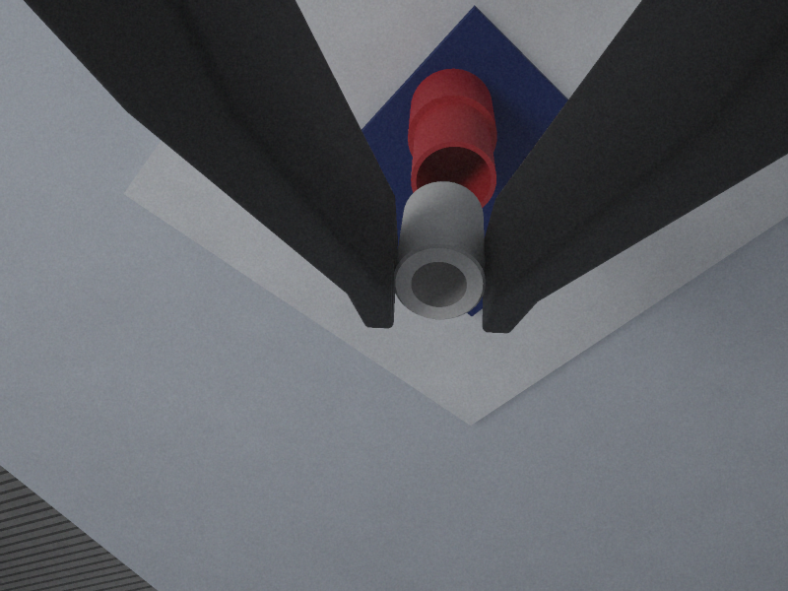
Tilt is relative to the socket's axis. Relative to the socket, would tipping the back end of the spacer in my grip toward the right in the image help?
Yes
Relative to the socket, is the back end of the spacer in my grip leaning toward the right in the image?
No
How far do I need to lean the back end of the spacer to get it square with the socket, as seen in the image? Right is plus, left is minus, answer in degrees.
2°
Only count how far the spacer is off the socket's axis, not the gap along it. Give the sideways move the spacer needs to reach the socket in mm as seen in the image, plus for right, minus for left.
+2.9 mm
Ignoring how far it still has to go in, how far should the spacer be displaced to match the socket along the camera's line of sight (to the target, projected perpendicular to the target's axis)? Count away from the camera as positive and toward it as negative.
+3.0 mm
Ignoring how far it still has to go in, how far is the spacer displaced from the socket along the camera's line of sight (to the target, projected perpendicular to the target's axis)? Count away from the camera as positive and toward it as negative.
-3.0 mm
